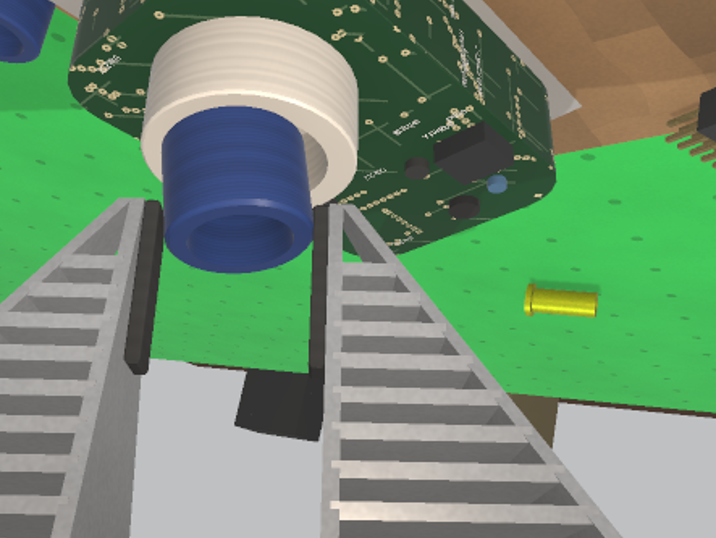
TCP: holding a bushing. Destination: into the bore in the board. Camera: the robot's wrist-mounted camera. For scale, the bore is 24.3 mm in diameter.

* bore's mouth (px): (250, 162)
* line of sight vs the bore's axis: 55.9 deg
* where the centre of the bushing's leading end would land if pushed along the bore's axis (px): (235, 136)

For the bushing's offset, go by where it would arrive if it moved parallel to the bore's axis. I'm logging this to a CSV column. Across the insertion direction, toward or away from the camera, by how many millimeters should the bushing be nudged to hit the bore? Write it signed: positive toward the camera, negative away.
-6.2
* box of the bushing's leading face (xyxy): [161, 105, 303, 189]
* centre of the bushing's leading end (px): (233, 151)
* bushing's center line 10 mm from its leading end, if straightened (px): (228, 209)
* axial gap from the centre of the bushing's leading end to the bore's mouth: 2.6 mm
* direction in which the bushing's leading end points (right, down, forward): [-0.13, -0.91, 0.39]

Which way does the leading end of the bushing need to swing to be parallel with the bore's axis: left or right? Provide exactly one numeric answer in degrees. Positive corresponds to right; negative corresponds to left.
+7.9

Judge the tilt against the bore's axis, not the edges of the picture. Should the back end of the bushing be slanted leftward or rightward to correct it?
It should be slanted leftward.

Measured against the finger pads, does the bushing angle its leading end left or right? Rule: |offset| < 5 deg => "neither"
left
